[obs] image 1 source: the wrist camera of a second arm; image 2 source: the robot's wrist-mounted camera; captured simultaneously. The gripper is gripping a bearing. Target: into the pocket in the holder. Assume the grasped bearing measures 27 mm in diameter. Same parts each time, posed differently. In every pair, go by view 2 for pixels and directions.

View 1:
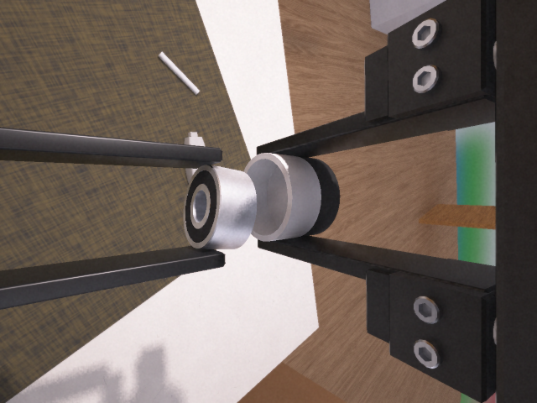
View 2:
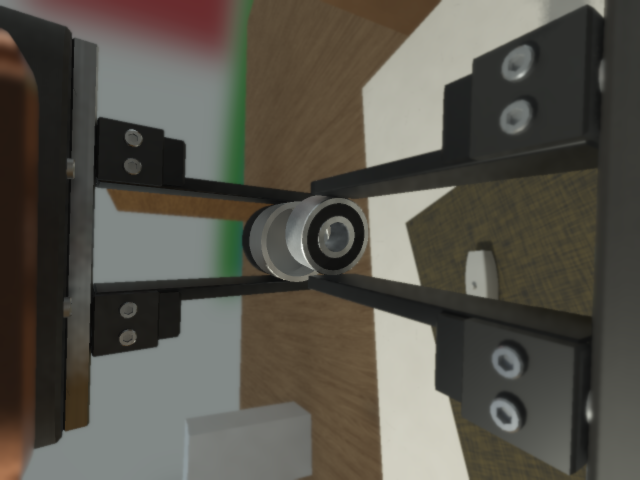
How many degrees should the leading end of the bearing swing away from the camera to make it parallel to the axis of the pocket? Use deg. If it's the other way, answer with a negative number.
0
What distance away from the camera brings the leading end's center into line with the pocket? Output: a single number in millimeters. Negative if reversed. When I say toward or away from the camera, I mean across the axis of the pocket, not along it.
-2.6
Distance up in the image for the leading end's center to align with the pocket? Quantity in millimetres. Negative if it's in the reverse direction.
-4.2
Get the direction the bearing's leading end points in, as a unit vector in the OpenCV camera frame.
[-0.49, -0.16, 0.86]

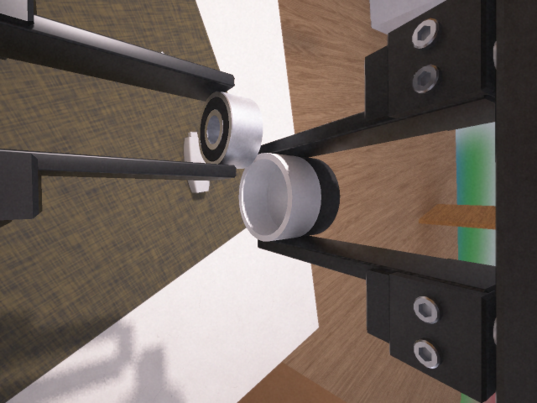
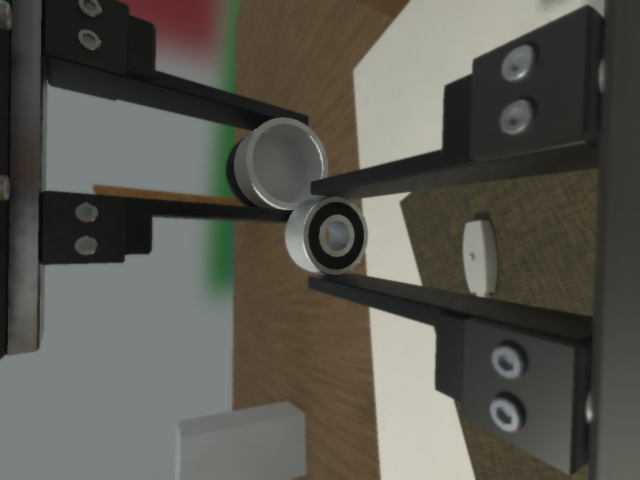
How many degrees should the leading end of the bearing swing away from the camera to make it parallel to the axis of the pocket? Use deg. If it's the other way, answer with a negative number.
0
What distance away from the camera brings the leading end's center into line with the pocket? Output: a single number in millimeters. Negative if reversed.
-6.6
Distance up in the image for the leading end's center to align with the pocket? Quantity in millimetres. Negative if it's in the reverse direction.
26.8
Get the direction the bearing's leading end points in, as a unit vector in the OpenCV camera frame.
[-0.53, -0.02, 0.85]

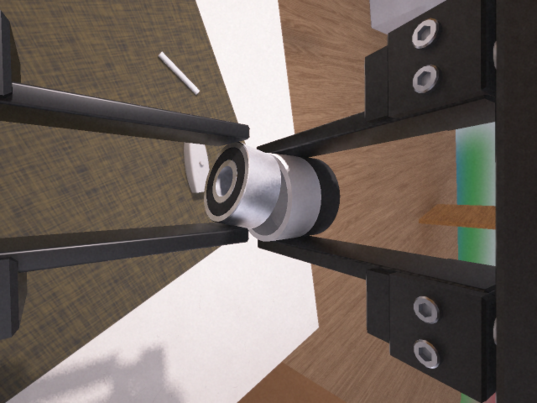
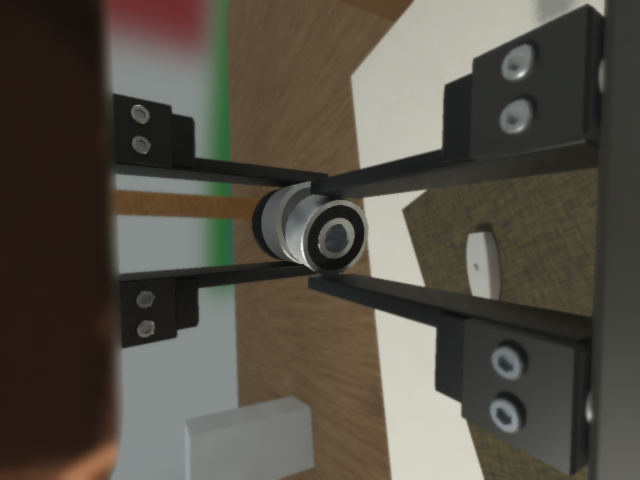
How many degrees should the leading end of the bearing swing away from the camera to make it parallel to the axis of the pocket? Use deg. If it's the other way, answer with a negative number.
-1
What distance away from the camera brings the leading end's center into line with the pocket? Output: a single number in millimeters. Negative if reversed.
0.2
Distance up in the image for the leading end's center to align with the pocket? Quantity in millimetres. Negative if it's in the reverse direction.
2.4
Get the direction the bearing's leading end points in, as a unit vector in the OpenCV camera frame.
[-0.50, -0.26, 0.83]

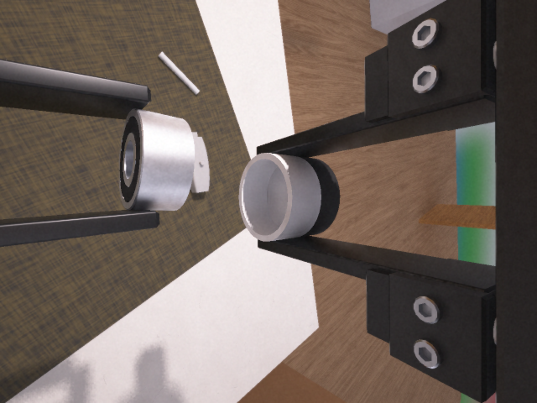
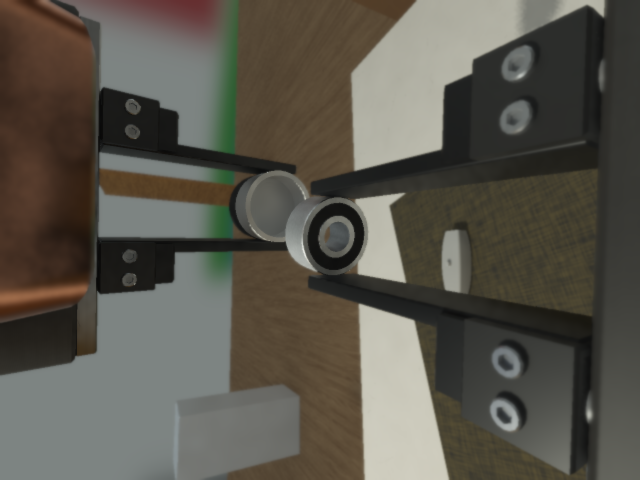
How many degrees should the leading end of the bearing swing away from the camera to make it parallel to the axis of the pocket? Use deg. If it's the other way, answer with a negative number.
-1
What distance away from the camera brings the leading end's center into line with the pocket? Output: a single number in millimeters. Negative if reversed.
-1.9
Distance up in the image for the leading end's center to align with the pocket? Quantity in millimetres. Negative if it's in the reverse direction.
9.9
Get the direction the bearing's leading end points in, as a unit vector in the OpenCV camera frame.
[-0.51, -0.12, 0.85]
